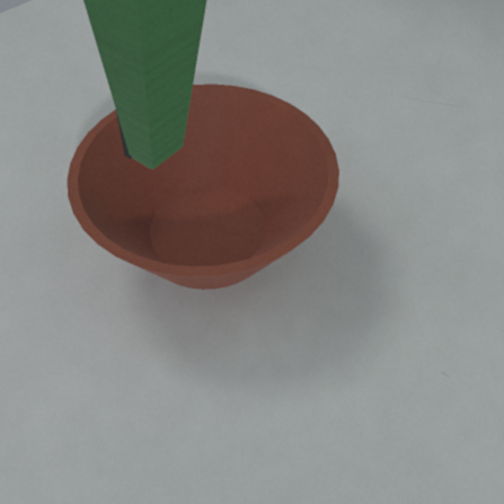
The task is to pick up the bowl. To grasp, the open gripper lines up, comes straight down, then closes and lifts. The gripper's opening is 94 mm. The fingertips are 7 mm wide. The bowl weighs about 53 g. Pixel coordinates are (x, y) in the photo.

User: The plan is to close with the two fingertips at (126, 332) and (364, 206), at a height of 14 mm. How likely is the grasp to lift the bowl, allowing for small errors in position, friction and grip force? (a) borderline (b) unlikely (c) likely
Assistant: a
